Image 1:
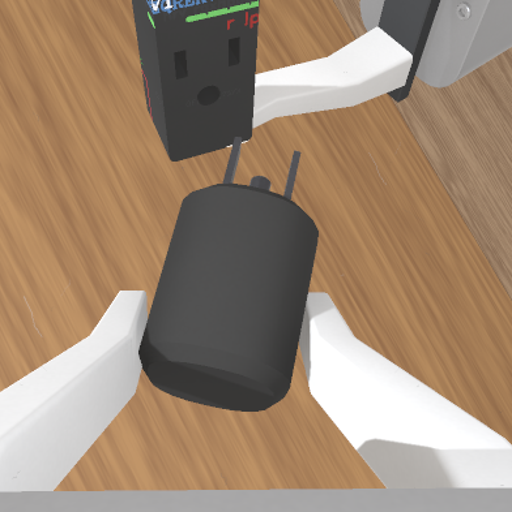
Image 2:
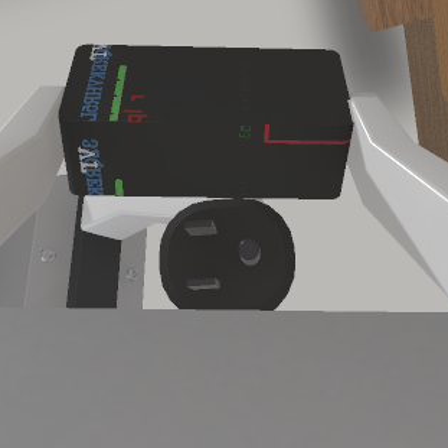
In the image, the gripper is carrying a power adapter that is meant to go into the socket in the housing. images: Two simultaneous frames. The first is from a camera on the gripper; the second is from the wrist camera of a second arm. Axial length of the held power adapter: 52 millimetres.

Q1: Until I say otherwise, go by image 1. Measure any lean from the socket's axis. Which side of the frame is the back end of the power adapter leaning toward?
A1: Left
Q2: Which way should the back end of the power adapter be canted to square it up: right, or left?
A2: It should be canted right.
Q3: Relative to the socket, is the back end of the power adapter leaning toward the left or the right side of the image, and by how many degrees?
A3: Toward the left side, 34 degrees
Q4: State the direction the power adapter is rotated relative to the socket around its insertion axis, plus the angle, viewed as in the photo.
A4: clockwise, 3°
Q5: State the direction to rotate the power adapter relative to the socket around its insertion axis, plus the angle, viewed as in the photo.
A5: counterclockwise, 3°
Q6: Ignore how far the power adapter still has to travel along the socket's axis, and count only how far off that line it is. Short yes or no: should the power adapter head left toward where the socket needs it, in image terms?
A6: Yes
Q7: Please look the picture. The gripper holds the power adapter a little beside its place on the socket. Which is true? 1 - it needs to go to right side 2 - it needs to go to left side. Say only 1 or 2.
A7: 2
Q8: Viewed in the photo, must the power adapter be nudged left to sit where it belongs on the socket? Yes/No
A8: Yes
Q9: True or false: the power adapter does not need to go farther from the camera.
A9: True
